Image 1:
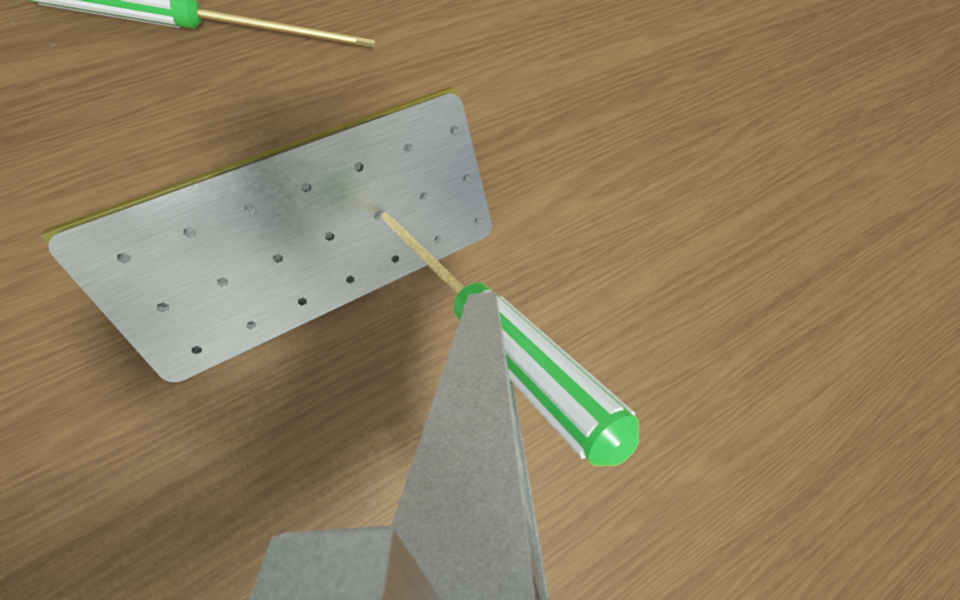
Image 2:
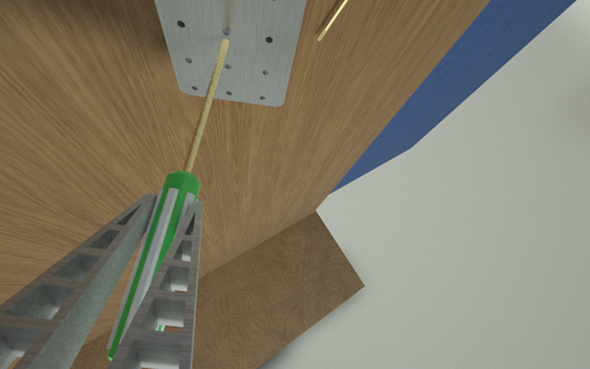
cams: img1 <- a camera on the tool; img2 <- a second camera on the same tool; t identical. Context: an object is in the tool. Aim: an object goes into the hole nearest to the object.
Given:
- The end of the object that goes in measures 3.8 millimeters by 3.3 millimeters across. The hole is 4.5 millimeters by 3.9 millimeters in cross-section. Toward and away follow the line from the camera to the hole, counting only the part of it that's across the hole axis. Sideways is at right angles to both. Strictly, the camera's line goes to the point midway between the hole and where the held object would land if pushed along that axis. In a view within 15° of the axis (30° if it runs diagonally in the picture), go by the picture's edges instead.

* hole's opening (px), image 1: [378, 216]
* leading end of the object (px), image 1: [384, 215]
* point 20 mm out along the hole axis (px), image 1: [391, 227]
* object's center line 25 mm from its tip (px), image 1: [403, 234]
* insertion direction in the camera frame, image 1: [-0.47, -0.41, 0.78]
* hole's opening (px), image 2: [226, 32]
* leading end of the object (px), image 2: [226, 41]
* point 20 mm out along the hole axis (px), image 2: [221, 58]
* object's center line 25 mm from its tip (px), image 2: [216, 74]
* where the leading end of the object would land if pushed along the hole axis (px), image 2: [226, 35]
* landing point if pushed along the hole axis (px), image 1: [382, 213]
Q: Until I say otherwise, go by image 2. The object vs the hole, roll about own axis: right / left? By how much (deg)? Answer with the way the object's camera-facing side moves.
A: Hard to tell from this view: somewhere between 26.0 deg left and 5.0 deg right. A closer look or another angle would help.
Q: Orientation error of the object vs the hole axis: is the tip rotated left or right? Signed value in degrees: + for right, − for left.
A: 5.0
